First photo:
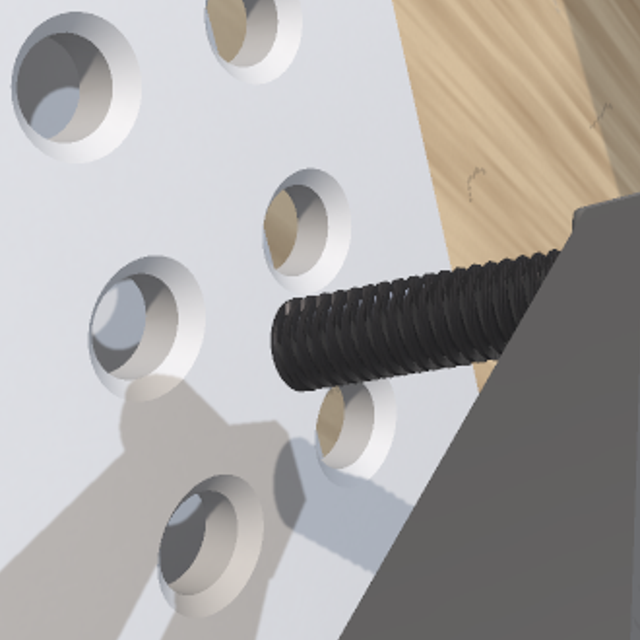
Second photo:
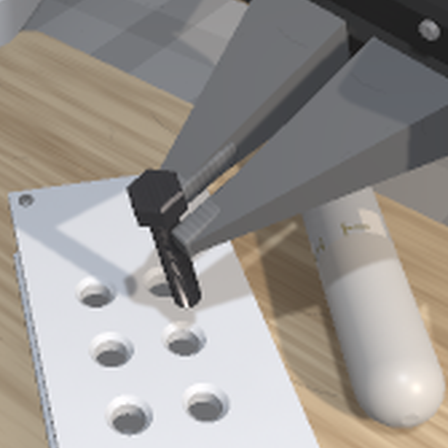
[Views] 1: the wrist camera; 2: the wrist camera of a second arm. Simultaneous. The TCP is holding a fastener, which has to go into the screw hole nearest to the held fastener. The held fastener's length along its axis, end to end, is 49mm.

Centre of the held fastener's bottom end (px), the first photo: (295, 345)
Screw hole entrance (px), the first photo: (149, 328)
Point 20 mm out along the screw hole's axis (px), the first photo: (317, 346)
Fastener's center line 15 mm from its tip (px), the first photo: (457, 317)
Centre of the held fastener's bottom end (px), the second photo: (187, 296)
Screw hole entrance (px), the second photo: (183, 338)
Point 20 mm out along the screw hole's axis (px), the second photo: (187, 291)
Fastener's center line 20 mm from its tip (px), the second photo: (174, 256)
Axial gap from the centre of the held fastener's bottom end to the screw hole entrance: 17.7 mm
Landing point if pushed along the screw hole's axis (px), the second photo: (183, 338)
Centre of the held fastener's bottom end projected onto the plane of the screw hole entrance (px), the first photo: (149, 329)

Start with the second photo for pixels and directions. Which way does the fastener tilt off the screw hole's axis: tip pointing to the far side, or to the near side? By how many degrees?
11.6° to the far side

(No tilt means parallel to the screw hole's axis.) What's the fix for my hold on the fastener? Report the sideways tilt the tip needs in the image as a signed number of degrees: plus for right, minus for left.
-11.9°
